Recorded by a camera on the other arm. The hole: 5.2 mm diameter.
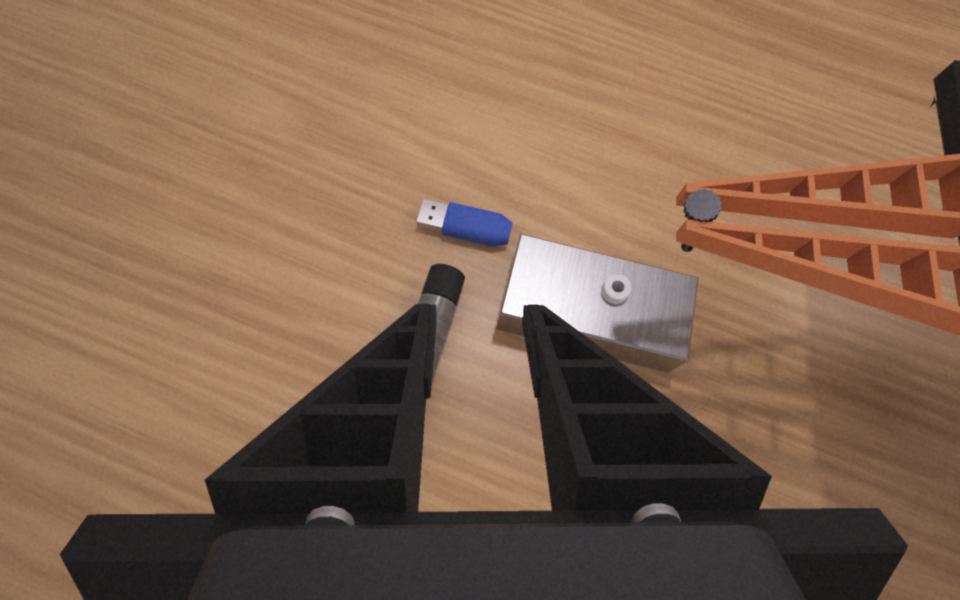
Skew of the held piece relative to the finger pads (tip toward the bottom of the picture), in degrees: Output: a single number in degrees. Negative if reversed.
-2
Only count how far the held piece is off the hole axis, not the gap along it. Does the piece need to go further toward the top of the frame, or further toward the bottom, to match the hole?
Further toward the top
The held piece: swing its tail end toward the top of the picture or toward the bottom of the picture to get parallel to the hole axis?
Up
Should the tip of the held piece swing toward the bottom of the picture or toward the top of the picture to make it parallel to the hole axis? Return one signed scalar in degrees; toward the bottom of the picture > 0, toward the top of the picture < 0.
2
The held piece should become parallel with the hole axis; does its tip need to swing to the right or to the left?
Left
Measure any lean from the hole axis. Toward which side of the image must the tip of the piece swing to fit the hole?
Left
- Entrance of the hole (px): (618, 286)
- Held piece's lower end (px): (687, 246)
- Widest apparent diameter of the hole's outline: 13 px
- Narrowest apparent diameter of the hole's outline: 12 px
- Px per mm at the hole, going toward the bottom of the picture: 2.4
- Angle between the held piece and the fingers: 103 degrees
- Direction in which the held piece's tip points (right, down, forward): [0.20, 0.29, 0.94]
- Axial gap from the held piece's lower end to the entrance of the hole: 40 mm
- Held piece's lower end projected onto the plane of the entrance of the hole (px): (647, 289)
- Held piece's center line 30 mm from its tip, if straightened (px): (729, 201)
